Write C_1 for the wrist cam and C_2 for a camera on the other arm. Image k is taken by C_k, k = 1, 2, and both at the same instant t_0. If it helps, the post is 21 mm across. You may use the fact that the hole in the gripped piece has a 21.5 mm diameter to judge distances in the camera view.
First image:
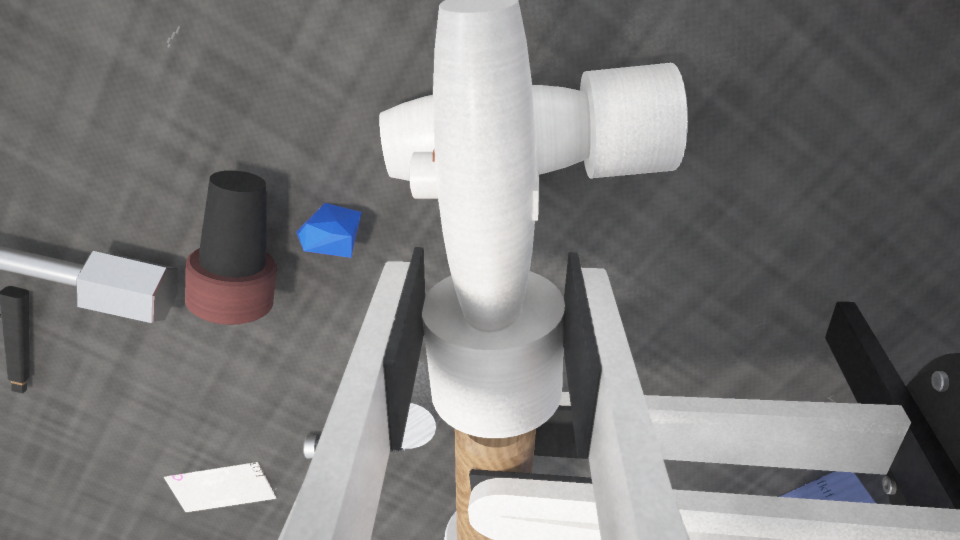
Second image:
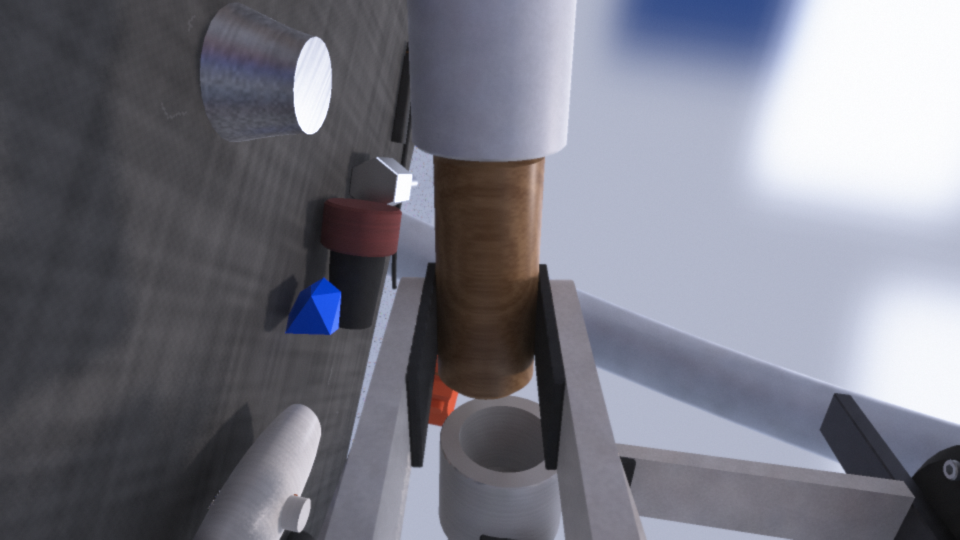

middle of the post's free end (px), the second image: x=485, y=376
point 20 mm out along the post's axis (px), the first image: x=497, y=363
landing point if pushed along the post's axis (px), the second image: x=507, y=377
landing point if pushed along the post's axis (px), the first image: x=494, y=435
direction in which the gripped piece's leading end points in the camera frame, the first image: [0.05, 0.85, 0.53]
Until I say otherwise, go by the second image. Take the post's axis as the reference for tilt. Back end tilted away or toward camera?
away
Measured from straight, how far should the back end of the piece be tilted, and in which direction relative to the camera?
4°, toward the camera
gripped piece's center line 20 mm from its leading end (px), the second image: x=500, y=497
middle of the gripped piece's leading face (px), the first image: x=496, y=389
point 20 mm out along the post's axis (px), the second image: x=484, y=447
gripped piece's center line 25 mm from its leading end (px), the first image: x=492, y=301
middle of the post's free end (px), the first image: x=495, y=420
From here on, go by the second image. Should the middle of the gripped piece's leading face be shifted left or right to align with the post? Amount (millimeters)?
4.9 mm left
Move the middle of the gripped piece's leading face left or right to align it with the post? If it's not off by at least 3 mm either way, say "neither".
left
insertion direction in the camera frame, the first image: [-0.01, 0.82, 0.57]
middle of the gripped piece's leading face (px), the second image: x=505, y=437
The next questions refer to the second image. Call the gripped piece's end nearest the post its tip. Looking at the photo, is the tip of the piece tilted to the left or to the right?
To the right.
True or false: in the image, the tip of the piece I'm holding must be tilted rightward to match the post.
False
